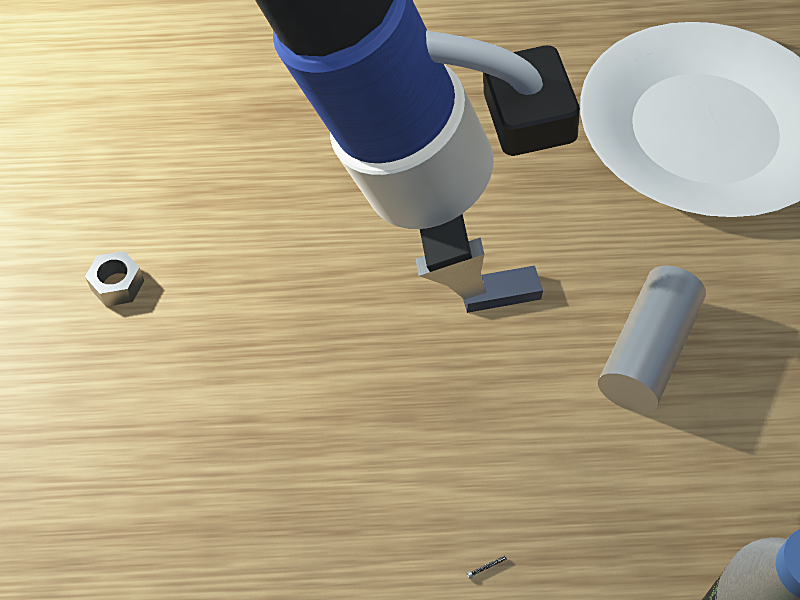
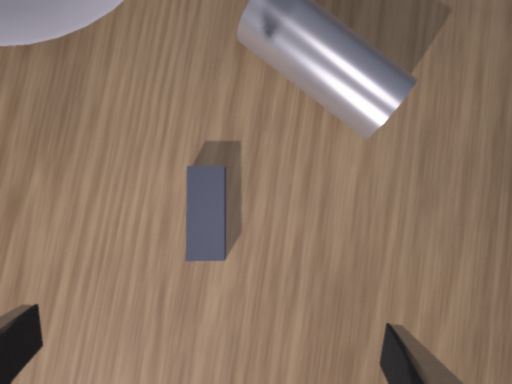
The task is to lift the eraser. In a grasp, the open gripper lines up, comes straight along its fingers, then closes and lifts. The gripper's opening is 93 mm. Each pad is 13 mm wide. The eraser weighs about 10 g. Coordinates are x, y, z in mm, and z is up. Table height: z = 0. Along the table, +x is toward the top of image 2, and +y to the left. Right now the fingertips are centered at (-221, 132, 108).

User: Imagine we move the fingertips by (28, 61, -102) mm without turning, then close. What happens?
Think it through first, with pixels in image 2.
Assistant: Open fingertips: (43, 223) and (207, 232)
Their height above the table: 6 mm
Way in: a finger hits the eraser at (207, 248).
Answer: A finger hits the eraser on the way in.

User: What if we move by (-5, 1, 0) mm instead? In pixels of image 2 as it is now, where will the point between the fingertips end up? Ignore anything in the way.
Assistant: (209, 351)

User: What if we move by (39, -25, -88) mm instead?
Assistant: (278, 205)

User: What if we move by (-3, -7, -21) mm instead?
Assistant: (241, 324)
